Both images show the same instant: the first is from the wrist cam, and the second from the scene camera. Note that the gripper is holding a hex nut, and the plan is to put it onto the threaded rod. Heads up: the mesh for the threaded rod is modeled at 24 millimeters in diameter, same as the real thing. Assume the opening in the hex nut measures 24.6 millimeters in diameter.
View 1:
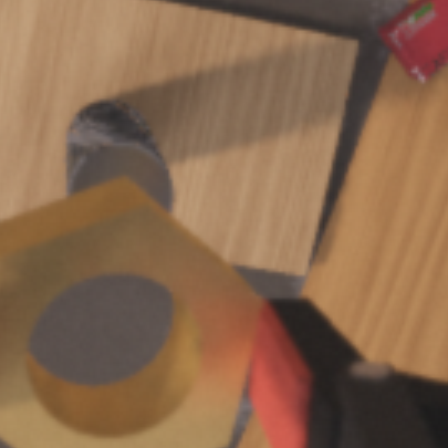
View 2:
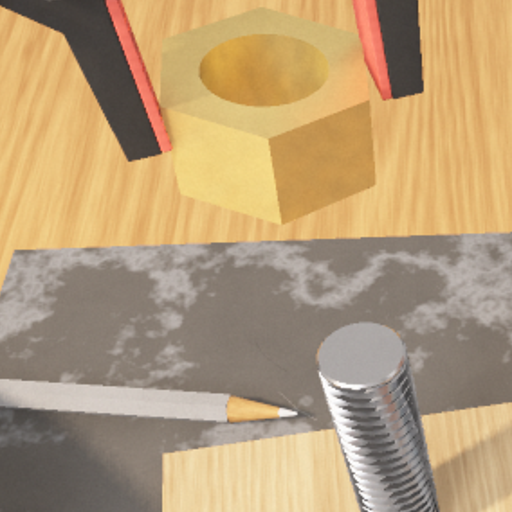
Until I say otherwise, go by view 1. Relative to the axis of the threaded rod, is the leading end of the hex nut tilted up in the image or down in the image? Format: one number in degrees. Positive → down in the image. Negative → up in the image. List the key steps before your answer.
Leading end at (96, 313)
20 mm back along its center line: (114, 357)
If it were straight, that would be at (100, 357)
The difference has a component of 0.4 px up in the image
At about 6.72 px/mm, that's 0.4 / 6.72 = 0.1 mm
Its rear end leans asin(0.1 / 20) = 0° that way
Answer: 0
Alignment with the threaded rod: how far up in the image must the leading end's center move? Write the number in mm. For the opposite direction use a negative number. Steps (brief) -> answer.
Leading end at (96, 313), threaded rod at (120, 195)
Gap along the axis ≈ 67.5 mm
Pushed straight on, it lands at (88, 215)
Its miss has a component of 19.9 px down in the image
Scale that way ≈ 4.54 px/mm
Offset = 19.9 / 4.54 = 4.4 mm
Answer: 4.4
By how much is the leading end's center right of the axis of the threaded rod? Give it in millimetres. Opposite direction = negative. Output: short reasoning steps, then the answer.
Leading end at (96, 313), threaded rod at (120, 195)
Gap along the axis ≈ 67.5 mm
Pushed straight on, it lands at (88, 215)
Its miss has a component of 32.4 px left
Scale that way ≈ 4.65 px/mm
Offset = 32.4 / 4.65 = 7.0 mm
Answer: -7.0
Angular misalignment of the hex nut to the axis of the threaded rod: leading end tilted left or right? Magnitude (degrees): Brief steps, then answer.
Leading end at (96, 313)
20 mm back along its center line: (114, 357)
If it were straight, that would be at (100, 357)
The difference has a component of 14.2 px right
At about 7.21 px/mm, that's 14.2 / 7.21 = 2.0 mm
Its rear end leans asin(2.0 / 20) = 6° that way, so its leading end points left
Answer: 6° left
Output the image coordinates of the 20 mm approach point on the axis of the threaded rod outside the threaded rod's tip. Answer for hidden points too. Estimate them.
(125, 216)
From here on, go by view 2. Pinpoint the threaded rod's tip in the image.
(360, 353)
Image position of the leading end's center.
(278, 156)
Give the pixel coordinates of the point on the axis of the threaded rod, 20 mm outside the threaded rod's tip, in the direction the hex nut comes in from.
(346, 297)
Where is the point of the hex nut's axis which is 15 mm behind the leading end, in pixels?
(268, 93)
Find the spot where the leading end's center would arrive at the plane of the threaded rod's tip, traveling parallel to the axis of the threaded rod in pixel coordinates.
(338, 372)
